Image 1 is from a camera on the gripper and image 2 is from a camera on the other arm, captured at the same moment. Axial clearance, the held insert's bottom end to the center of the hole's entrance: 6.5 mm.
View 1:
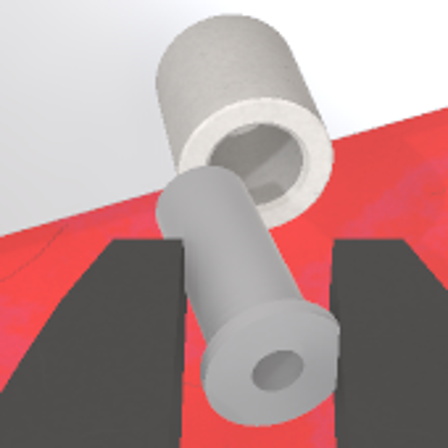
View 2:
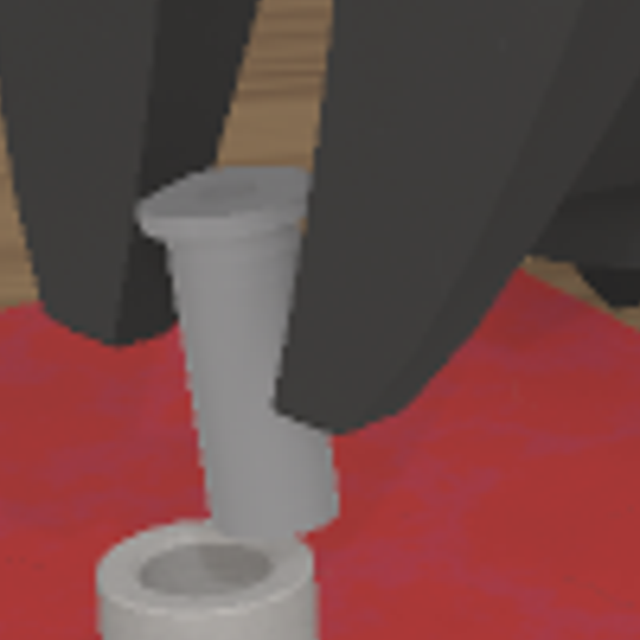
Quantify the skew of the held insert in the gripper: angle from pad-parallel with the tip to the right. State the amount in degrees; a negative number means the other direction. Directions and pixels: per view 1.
-17
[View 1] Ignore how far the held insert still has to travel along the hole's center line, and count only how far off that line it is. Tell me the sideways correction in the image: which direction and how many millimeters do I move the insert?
Right, 8.0 mm
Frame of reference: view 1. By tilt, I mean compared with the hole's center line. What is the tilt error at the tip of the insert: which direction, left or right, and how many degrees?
Left, 6°
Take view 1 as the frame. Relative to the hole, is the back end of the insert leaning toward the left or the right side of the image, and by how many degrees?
Toward the right side, 6 degrees
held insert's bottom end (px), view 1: [202, 206]
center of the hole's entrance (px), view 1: [257, 169]
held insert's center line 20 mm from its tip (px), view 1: [248, 306]
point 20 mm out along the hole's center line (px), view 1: [289, 264]
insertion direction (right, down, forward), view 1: [-0.19, -0.64, 0.74]
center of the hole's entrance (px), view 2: [204, 563]
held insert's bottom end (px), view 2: [276, 515]
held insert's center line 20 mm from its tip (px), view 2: [244, 308]
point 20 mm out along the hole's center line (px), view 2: [191, 364]
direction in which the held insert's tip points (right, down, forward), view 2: [0.11, 0.93, 0.36]
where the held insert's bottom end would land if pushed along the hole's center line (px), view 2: [279, 579]
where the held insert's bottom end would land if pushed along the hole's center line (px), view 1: [194, 177]
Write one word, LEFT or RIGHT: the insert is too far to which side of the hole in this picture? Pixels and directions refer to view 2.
RIGHT
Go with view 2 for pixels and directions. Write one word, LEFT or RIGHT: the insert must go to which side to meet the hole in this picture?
LEFT
